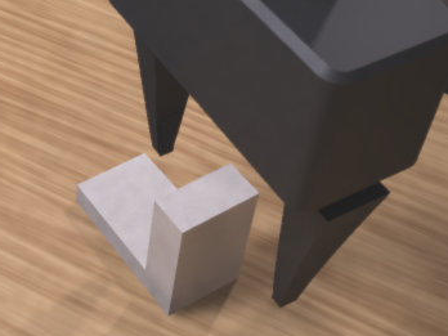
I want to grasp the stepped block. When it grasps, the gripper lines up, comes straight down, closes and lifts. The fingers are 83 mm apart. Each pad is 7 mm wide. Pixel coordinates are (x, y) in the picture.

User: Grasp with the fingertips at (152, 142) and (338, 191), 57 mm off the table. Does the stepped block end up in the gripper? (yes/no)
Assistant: no
